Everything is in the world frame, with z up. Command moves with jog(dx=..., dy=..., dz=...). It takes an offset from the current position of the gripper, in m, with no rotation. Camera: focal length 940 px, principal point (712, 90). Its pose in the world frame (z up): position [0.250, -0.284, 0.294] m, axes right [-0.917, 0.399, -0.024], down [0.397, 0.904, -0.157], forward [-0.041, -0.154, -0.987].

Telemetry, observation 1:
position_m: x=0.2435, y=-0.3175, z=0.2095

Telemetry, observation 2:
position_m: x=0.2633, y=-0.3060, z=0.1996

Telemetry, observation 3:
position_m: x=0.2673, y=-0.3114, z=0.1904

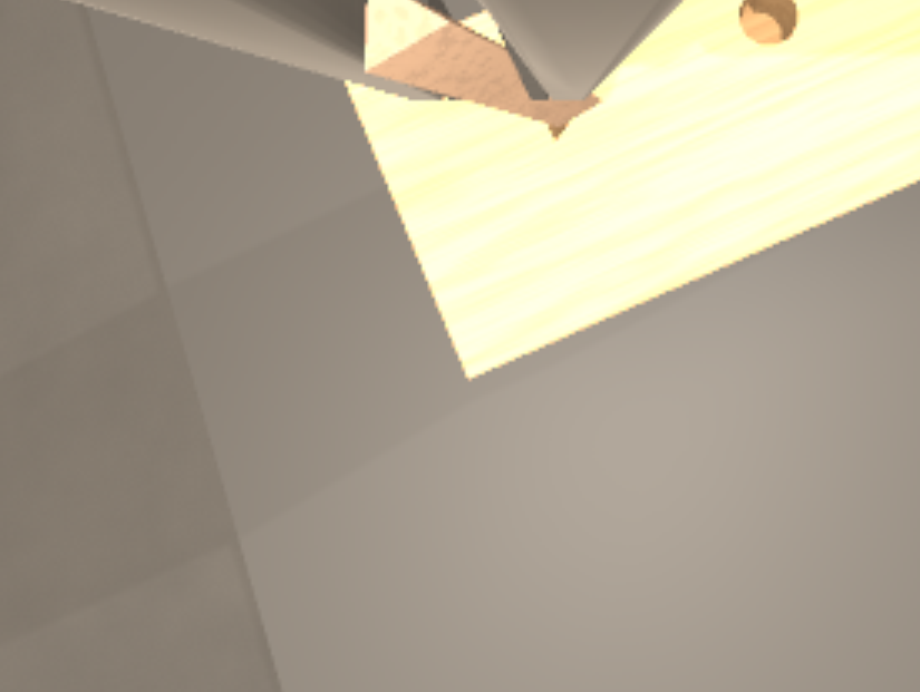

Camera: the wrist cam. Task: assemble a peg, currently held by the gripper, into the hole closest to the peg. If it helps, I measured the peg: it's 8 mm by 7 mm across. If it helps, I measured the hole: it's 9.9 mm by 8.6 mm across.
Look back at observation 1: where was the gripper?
x=0.2435, y=-0.3175, z=0.2095
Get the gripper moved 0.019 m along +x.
jog(dx=0.0190, dy=0.0000, dz=0.0000)
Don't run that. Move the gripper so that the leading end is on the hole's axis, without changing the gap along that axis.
jog(dx=0.0027, dy=-0.0004, dz=0.0000)
